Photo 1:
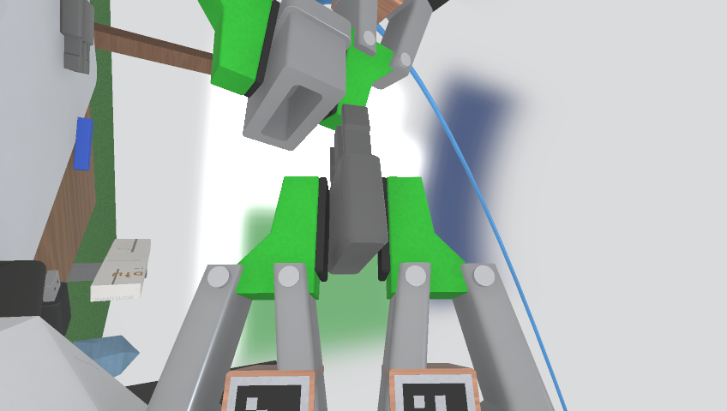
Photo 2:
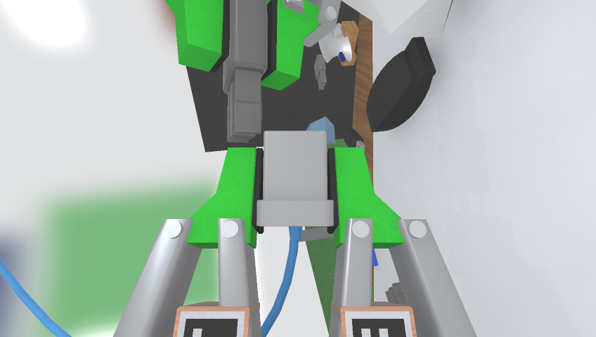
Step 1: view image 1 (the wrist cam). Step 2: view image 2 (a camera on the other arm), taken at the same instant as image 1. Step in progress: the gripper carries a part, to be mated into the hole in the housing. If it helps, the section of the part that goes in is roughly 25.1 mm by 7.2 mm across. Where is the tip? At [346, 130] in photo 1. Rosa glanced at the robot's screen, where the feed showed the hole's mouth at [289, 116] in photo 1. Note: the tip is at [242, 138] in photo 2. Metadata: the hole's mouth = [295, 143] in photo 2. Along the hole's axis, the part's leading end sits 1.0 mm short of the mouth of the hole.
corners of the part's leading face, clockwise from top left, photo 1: [342, 103], [367, 106], [350, 152], [329, 150]
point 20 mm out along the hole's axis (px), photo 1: [284, 177]
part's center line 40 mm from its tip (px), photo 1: [353, 257]
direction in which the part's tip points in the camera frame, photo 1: [-0.07, -0.90, 0.44]
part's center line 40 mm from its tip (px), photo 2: [242, 16]
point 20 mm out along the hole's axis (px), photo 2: [295, 86]
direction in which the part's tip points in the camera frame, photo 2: [0.01, 1.00, -0.04]
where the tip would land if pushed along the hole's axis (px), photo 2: [242, 141]
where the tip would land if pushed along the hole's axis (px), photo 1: [346, 128]
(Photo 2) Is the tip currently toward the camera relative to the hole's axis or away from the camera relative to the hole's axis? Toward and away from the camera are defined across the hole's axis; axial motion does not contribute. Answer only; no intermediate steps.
toward
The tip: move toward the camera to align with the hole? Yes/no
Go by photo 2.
no
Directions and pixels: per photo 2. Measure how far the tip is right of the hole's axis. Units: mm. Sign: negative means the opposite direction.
-17.3
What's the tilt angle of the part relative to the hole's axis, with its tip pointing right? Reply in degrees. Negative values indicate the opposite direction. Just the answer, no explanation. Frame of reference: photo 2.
0.9
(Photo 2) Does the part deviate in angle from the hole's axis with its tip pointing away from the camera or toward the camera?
away
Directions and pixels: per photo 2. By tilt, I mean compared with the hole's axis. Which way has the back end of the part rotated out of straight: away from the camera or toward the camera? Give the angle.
Toward the camera, 4.2°
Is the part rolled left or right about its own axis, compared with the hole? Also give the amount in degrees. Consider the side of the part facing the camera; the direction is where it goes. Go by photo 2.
right, 20.3°
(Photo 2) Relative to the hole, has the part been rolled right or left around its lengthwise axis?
right
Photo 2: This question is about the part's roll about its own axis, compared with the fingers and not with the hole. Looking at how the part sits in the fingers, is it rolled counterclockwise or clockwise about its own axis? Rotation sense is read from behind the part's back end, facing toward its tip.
clockwise
